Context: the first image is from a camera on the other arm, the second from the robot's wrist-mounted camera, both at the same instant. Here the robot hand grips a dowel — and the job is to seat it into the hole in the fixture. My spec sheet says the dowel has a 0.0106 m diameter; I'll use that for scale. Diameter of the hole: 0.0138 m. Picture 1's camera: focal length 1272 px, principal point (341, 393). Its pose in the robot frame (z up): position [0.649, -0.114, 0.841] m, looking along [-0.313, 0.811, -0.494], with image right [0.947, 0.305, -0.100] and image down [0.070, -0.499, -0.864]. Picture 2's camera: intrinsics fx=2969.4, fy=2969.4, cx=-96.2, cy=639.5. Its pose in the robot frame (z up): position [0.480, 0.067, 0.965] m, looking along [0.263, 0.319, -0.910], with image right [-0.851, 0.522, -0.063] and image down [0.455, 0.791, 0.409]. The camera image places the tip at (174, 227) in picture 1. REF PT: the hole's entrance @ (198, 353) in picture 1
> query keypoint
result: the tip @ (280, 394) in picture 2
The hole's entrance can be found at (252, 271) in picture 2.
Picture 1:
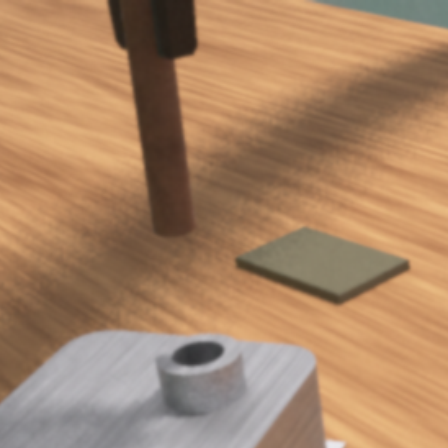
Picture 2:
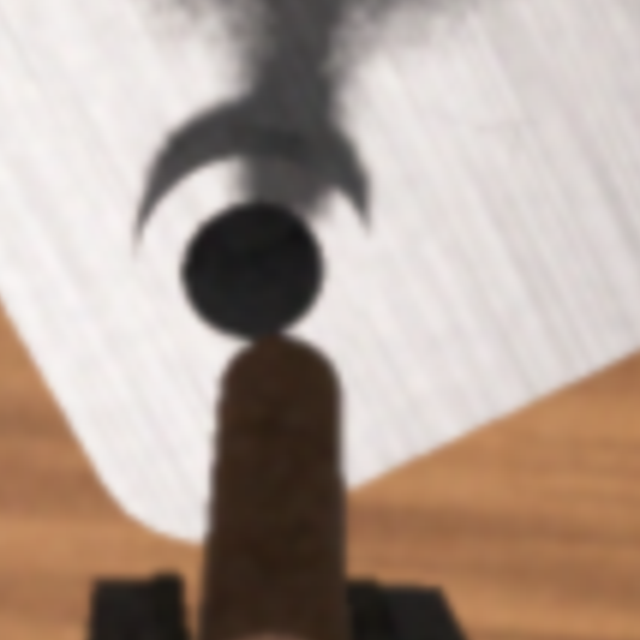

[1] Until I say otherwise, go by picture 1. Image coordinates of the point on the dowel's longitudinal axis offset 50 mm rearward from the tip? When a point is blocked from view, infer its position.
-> (146, 24)

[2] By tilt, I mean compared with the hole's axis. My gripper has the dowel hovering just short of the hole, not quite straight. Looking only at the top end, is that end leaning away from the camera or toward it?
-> Toward the camera.

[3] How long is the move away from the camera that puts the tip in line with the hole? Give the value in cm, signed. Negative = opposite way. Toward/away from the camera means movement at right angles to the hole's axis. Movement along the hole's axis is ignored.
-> -0.07

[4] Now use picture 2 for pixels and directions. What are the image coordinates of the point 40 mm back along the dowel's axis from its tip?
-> (274, 580)

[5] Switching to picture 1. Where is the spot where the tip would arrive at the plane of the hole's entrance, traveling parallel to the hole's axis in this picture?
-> (196, 352)

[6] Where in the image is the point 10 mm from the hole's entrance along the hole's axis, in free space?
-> (192, 318)

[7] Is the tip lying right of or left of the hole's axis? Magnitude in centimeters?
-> left, 0.03 cm

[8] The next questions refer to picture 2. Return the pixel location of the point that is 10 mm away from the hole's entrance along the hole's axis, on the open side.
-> (257, 303)

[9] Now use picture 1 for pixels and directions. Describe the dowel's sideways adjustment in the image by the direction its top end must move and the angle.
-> Left, 2.0°

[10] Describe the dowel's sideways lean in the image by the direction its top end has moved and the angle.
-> Right, 2.0°

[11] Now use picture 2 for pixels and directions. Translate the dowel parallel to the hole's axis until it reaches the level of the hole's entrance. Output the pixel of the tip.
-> (261, 272)
